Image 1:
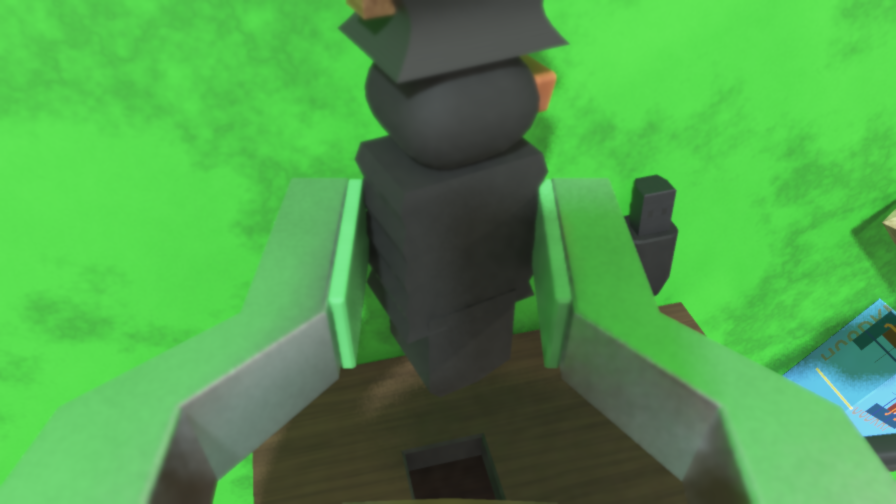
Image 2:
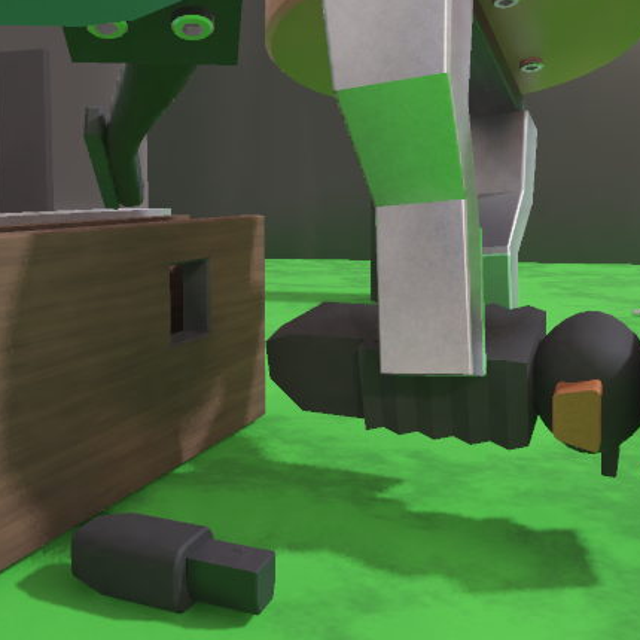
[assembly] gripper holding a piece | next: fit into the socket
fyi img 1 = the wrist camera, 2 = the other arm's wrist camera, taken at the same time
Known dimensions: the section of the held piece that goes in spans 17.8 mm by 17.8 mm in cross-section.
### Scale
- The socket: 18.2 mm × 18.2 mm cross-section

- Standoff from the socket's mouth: 23 mm
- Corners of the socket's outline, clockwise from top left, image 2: (171, 266), (208, 259), (209, 332), (172, 345)
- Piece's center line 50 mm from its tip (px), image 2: (512, 373)
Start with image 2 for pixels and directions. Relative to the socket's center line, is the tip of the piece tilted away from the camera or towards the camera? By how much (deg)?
Away, 2°
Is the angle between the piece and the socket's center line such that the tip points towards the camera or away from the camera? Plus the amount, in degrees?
Away, 2°
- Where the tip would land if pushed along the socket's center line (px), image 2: (187, 343)
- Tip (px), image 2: (275, 351)
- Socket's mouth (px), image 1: (453, 478)
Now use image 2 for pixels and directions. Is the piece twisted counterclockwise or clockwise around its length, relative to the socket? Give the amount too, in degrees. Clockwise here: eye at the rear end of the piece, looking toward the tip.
Counterclockwise, 15°
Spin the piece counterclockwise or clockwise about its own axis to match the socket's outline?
Clockwise
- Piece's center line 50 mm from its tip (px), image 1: (450, 172)
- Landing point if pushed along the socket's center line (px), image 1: (450, 439)
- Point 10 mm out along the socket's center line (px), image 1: (452, 451)
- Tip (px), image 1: (448, 374)
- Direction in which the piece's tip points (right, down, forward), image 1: [-0.01, 0.78, 0.63]
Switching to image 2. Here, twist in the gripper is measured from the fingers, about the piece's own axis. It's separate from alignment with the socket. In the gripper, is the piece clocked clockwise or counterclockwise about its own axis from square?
Counterclockwise
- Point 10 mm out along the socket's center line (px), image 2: (228, 303)
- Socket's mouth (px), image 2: (191, 300)
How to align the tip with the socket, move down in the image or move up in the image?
Up
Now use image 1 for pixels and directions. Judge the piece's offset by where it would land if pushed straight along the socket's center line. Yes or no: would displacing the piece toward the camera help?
Yes
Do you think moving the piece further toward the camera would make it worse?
No
